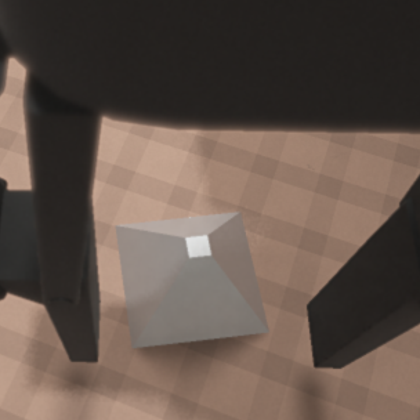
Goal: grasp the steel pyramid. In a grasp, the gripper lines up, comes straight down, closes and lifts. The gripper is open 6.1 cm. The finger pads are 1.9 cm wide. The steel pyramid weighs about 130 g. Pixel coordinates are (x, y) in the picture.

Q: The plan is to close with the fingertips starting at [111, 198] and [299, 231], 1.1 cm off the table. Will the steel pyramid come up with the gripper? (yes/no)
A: no
